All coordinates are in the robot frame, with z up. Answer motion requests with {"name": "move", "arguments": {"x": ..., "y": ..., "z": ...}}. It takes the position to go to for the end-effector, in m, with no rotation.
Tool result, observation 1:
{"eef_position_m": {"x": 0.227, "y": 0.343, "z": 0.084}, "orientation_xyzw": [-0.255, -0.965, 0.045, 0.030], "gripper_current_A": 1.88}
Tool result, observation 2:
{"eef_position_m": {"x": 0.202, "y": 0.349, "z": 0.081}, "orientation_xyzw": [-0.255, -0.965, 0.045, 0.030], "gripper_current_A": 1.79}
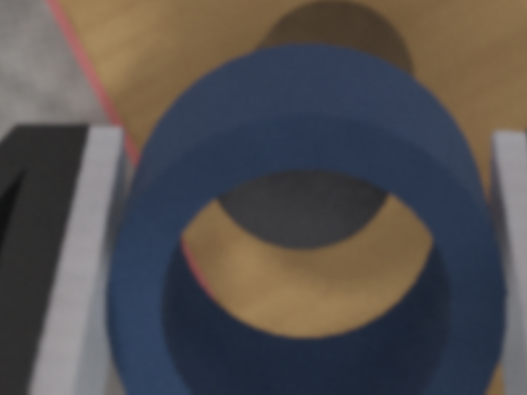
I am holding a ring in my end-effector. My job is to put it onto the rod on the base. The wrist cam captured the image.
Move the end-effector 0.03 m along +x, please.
{"name": "move", "arguments": {"x": 0.232, "y": 0.349, "z": 0.081}}

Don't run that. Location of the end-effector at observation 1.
{"x": 0.227, "y": 0.343, "z": 0.084}
